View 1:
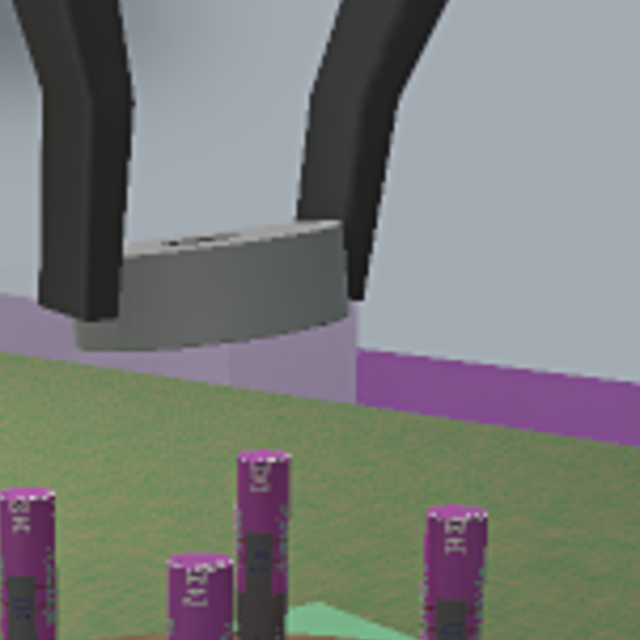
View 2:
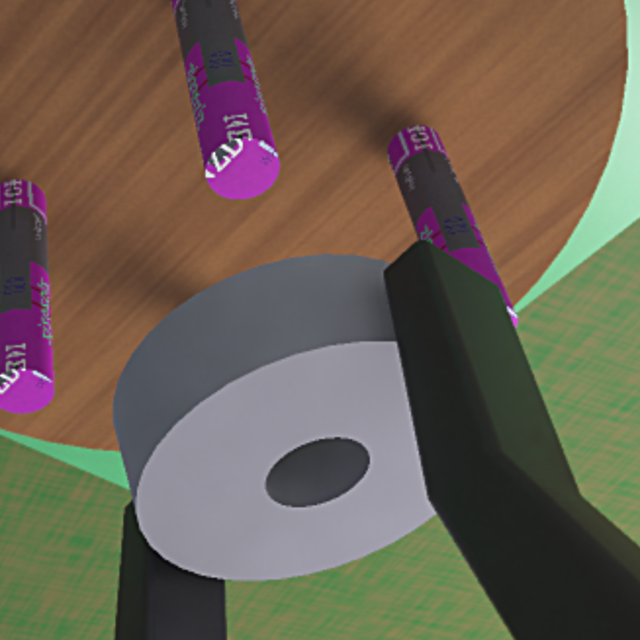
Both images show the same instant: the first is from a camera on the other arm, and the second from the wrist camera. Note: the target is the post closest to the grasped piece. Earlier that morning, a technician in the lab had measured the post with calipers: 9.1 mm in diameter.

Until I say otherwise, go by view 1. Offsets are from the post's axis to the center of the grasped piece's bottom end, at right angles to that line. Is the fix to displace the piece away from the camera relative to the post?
No
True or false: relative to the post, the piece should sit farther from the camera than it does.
False
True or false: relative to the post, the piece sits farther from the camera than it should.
True
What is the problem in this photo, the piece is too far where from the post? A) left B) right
B
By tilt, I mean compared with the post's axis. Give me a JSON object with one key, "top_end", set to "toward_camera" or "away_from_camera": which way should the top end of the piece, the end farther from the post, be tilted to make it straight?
{"top_end": "toward_camera"}
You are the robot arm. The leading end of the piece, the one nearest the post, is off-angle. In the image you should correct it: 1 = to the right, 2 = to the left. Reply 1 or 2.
2
